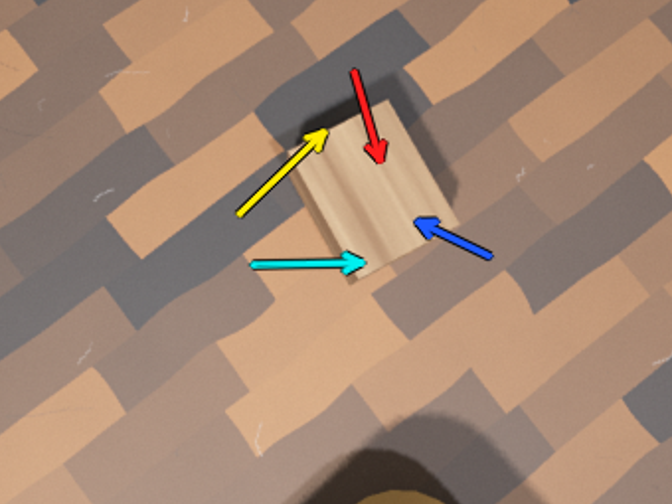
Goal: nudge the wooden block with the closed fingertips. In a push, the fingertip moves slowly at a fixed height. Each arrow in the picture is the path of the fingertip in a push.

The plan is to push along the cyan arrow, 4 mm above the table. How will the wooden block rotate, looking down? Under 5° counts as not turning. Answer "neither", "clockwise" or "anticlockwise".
anticlockwise
